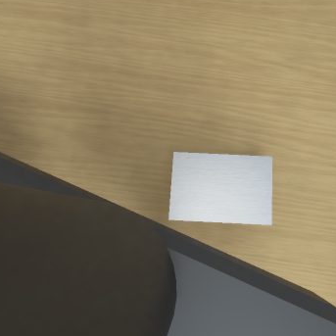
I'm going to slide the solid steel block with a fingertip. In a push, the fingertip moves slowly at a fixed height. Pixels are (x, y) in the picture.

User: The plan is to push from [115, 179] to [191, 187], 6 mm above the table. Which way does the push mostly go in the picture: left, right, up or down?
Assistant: right

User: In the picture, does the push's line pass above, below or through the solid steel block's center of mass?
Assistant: Through it

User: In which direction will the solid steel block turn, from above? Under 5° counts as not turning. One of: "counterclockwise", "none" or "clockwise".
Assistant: none
